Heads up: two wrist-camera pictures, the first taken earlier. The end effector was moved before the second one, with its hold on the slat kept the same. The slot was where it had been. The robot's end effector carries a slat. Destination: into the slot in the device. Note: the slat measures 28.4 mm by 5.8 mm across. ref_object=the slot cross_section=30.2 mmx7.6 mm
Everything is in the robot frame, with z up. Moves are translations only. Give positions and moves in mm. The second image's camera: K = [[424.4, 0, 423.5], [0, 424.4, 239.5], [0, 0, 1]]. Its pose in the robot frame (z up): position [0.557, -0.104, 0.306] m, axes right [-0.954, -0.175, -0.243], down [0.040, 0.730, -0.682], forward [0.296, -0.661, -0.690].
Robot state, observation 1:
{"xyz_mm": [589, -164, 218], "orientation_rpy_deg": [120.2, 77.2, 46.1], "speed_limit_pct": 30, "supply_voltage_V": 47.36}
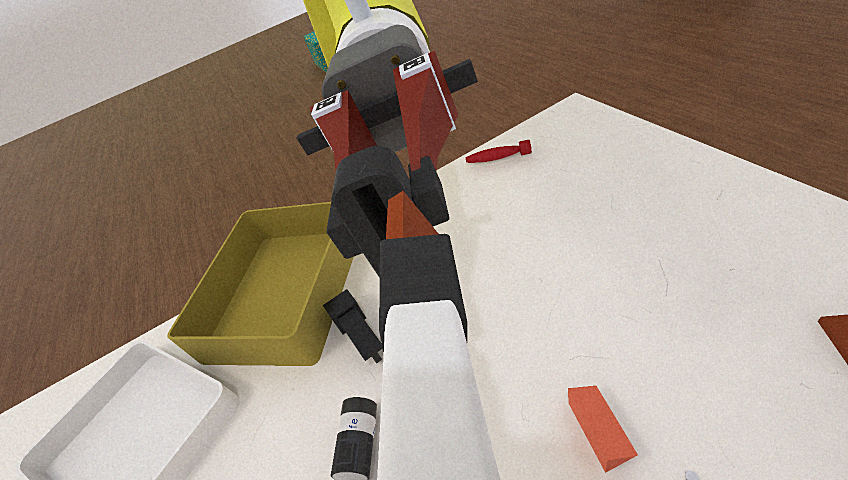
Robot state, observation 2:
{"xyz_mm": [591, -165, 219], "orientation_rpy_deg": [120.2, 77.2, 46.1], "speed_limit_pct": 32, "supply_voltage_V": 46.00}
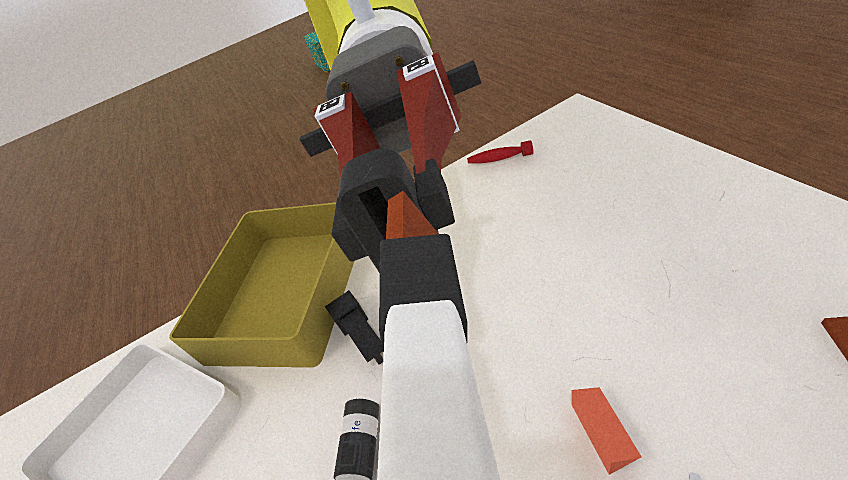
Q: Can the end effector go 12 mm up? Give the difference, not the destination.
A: [0, 0, 12]

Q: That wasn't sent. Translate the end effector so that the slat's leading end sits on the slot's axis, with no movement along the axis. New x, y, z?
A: [603, -161, 217]
